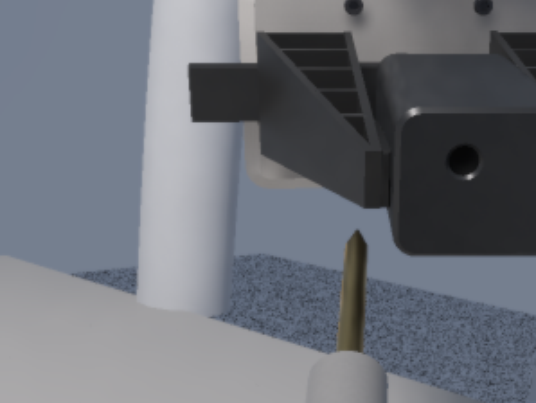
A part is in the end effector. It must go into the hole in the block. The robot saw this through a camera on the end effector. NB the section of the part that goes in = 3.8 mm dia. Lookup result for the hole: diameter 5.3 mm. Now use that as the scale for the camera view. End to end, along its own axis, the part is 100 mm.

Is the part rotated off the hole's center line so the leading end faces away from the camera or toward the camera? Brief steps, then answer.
Leading end at (357, 230)
30 mm back along its center line: (350, 337)
If it were straight, that would be at (365, 306)
The difference has a component of 27.2 px away from the camera
At about 6.38 px/mm, that's 27.2 / 6.38 = 4.3 mm
Its back end leans asin(4.3 / 30) = 8° that way, so its leading end points toward the camera
Answer: toward
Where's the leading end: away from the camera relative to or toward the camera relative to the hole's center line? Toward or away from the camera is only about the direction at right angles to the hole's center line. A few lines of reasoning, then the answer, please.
Leading end at (357, 230), hole at (464, 162)
Gap along the axis ≈ 2.8 mm
Pushed straight in, it lands at (357, 224)
Its miss has a component of 29.4 px away from the camera
Scale that way ≈ 5.47 px/mm
Offset = 29.4 / 5.47 = 5.4 mm
Answer: away
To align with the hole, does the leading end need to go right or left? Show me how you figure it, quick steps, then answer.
Leading end at (357, 230), hole at (464, 162)
Gap along the axis ≈ 2.8 mm
Pushed straight in, it lands at (357, 224)
Its miss has a component of 120.9 px left
Scale that way ≈ 5.79 px/mm
Offset = 120.9 / 5.79 = 20.9 mm
Answer: right
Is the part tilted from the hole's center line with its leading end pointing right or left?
right
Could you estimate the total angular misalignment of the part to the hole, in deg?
11 degrees
